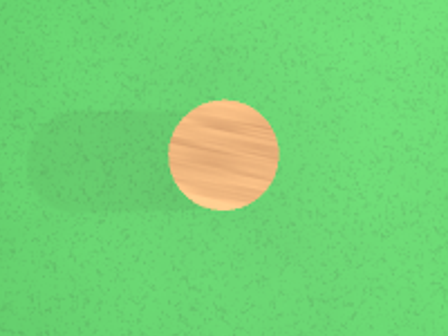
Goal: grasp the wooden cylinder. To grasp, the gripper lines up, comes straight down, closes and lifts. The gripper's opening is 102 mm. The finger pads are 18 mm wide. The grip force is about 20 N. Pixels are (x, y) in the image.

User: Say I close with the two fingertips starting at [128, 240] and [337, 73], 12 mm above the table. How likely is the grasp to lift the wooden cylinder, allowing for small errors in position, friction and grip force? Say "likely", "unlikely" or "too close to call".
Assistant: likely
